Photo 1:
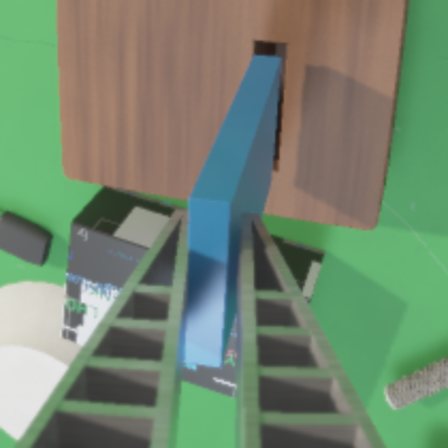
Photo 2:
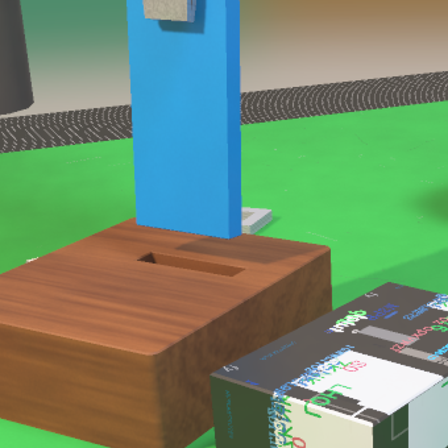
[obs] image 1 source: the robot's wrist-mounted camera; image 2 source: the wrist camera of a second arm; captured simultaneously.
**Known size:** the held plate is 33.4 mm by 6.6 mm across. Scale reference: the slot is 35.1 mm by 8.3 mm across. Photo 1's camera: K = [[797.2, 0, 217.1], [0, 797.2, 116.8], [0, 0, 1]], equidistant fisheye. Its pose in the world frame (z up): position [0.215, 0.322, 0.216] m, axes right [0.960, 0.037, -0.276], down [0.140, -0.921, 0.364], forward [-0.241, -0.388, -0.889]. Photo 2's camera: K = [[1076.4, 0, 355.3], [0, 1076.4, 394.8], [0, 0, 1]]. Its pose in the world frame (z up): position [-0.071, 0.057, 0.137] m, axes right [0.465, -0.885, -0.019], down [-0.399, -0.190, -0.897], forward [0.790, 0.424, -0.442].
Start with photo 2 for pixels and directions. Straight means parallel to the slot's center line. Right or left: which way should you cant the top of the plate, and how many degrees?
Left, 3 degrees

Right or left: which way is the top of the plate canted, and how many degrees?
Right, 3 degrees

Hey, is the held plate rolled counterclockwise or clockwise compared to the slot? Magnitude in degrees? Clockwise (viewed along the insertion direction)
0°

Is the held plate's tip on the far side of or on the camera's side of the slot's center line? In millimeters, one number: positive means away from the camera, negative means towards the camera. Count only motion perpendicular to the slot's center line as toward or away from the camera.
1.4

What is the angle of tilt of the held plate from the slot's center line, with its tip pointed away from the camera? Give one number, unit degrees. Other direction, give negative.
-5

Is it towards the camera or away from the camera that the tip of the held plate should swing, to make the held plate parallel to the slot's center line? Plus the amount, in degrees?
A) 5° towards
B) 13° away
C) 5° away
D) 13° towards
C

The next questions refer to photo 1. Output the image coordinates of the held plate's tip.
(262, 120)

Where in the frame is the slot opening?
(266, 107)

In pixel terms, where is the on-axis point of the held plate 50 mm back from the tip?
(228, 221)

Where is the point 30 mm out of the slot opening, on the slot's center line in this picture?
(236, 155)

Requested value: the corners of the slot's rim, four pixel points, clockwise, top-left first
(254, 40), (287, 44), (277, 171), (247, 166)

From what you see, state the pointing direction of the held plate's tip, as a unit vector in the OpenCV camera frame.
[0.18, -0.38, 0.91]

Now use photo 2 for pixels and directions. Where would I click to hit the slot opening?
(190, 263)

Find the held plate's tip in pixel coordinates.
(188, 230)

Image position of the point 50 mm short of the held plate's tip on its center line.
(183, 53)

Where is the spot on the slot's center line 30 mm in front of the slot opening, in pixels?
(181, 164)

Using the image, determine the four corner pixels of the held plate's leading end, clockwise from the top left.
(136, 225), (150, 221), (241, 235), (229, 239)

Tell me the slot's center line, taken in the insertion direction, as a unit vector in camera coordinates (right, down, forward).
[0.02, 0.90, 0.44]

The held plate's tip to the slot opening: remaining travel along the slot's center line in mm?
10.0 mm

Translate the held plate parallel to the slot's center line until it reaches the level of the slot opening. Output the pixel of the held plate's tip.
(191, 261)

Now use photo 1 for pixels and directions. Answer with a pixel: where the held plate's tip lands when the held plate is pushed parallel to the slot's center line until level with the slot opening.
(271, 106)

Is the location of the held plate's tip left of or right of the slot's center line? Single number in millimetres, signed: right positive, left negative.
1.3

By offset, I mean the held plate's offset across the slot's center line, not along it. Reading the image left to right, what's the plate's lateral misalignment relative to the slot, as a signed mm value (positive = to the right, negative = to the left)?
+1.3 mm
